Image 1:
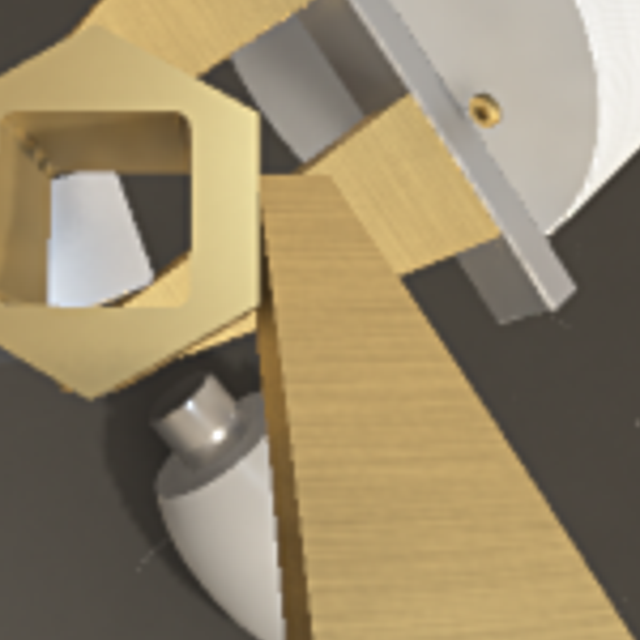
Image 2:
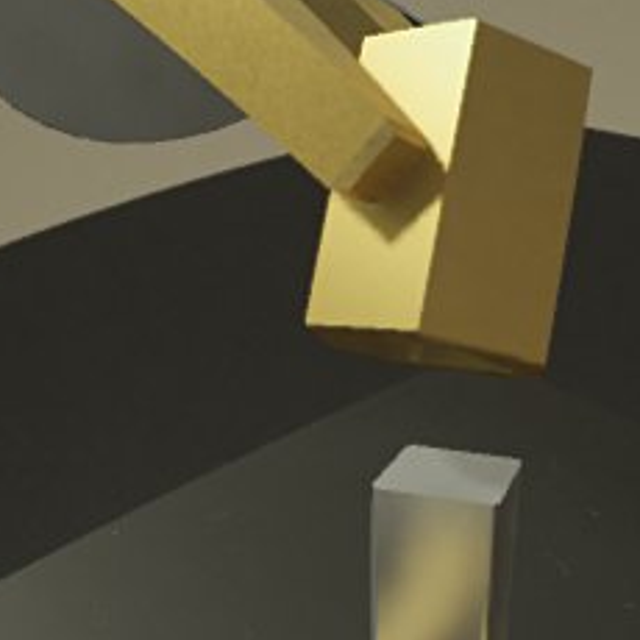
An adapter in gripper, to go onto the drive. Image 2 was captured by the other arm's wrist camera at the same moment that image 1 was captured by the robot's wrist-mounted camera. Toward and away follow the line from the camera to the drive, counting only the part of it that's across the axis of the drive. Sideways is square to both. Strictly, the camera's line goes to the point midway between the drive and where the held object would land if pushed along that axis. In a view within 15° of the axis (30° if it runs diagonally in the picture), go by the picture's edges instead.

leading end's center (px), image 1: (123, 245)
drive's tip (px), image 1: (75, 241)
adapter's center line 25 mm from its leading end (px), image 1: (99, 216)
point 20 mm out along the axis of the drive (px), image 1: (143, 200)
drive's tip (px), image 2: (449, 472)
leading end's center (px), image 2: (428, 354)
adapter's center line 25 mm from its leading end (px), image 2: (471, 119)
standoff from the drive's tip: 12 mm
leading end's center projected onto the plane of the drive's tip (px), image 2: (425, 469)
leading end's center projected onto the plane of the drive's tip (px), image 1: (84, 266)

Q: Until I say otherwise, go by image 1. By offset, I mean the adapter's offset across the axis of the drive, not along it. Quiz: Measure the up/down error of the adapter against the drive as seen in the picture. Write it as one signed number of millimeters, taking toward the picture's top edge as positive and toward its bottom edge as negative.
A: -3 mm

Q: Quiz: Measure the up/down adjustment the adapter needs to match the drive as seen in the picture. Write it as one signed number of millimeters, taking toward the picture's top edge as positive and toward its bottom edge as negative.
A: +3 mm

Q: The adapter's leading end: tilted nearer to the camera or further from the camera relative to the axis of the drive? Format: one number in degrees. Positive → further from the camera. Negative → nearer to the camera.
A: 22

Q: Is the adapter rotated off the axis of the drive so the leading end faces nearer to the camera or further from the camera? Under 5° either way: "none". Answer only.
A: further

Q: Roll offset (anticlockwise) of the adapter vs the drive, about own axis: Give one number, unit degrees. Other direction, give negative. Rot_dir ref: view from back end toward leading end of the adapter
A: -21

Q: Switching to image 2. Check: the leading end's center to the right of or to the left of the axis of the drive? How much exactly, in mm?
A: left, 2 mm

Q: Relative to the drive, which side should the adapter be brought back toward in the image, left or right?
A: Right
